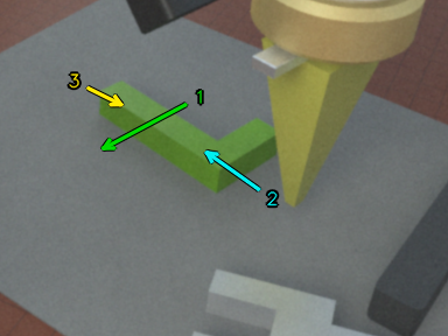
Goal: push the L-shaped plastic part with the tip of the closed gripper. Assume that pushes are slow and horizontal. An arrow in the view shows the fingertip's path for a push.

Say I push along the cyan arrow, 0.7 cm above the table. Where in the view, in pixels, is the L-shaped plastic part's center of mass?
[187, 137]

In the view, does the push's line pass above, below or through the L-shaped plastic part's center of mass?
Through it

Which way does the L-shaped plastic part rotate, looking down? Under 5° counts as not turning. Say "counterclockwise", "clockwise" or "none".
none
